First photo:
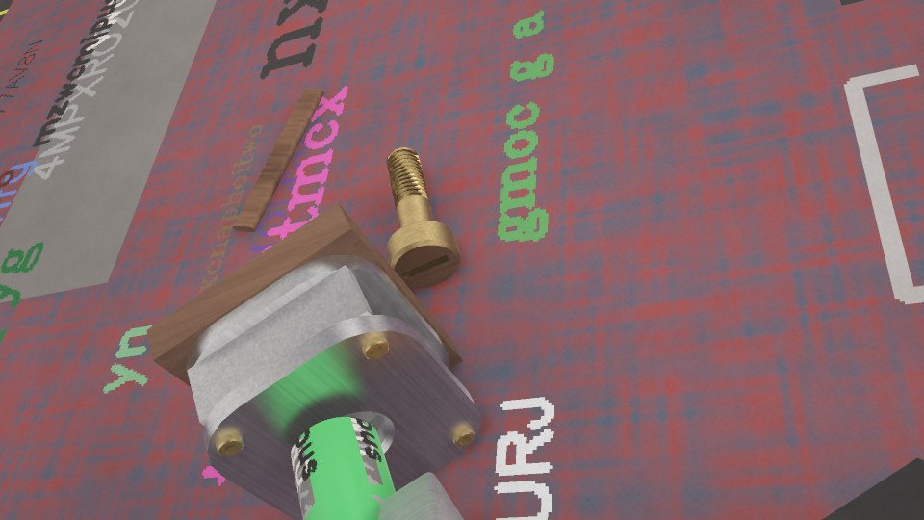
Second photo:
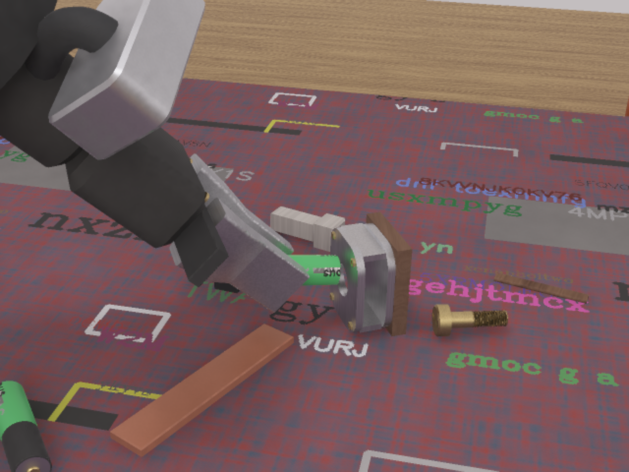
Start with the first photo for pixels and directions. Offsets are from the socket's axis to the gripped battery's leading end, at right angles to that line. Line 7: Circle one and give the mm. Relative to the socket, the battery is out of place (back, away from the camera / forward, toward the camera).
Forward, toward the camera, 5.0 mm
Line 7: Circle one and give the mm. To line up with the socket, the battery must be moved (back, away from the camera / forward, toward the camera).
Back, away from the camera, 5.0 mm
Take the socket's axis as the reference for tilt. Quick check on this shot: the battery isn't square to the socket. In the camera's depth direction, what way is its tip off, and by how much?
Away from the camera, 6°
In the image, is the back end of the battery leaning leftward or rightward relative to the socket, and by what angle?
Leftward, 5°
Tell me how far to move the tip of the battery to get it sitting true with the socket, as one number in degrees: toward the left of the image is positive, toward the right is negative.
5°
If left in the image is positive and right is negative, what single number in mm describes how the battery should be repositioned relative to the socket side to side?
-2.0 mm
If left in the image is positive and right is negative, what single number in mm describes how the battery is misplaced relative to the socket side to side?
+2.0 mm
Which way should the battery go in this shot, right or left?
It should go right.
